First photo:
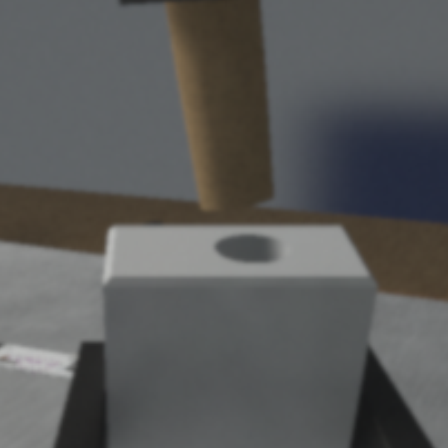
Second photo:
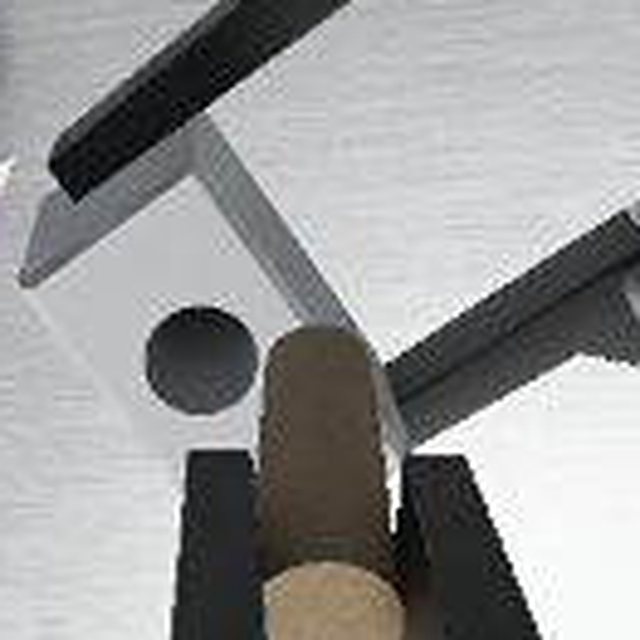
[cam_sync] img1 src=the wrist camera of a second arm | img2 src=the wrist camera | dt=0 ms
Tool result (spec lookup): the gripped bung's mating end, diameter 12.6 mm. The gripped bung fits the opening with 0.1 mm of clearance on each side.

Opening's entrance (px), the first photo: [251, 248]
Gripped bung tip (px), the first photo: [237, 202]
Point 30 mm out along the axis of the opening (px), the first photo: [266, 60]
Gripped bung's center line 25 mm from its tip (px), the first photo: [214, 20]
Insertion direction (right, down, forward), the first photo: [0.00, 0.84, 0.54]
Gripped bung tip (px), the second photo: [318, 369]
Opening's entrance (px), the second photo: [200, 361]
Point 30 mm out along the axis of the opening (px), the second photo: [206, 464]
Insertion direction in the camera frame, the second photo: [0.01, -0.43, 0.90]
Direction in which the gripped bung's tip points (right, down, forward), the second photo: [0.06, -0.64, 0.77]
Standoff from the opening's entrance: 1.2 cm
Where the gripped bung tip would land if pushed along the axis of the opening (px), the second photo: [309, 333]
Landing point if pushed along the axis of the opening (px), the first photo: [232, 276]

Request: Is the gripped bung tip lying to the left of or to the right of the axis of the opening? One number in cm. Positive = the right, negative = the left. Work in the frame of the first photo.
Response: -0.3

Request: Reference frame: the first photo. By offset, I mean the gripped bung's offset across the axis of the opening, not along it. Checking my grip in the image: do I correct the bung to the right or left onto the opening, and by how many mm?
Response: Right, 3 mm

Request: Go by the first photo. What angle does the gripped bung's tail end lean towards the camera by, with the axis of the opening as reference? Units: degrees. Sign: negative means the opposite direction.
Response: -10

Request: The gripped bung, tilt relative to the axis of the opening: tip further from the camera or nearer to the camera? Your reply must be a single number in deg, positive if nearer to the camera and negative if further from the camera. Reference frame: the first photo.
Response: 10

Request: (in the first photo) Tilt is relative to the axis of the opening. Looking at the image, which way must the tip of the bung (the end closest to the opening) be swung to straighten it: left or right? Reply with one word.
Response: left

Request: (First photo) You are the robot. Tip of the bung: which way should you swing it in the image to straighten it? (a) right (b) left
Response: b

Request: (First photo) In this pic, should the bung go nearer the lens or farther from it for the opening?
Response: Farther
